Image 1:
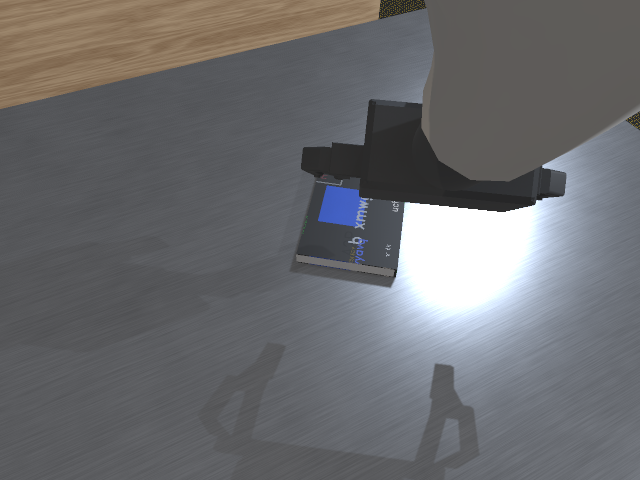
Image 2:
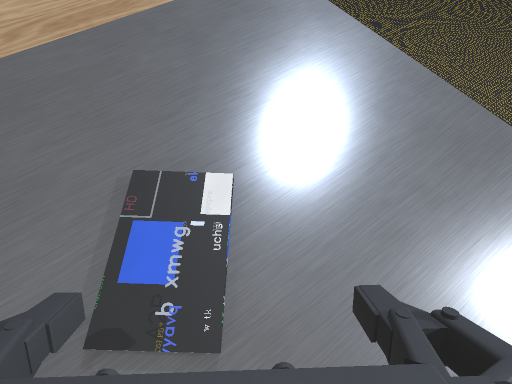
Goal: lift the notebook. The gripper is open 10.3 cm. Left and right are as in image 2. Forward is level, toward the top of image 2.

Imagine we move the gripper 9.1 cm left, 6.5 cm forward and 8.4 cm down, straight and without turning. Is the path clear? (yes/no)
no

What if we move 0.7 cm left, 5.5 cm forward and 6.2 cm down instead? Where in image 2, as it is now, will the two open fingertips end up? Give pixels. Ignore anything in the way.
[146, 225] and [298, 223]
